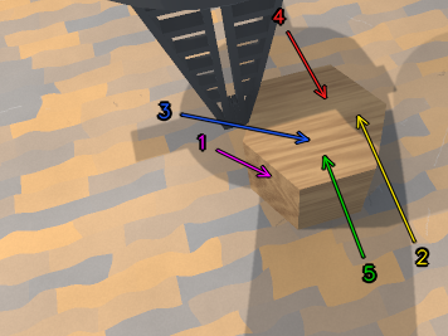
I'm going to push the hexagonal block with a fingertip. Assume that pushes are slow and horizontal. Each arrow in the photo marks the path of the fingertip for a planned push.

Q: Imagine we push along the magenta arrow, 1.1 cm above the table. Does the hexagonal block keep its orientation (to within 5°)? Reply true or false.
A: false
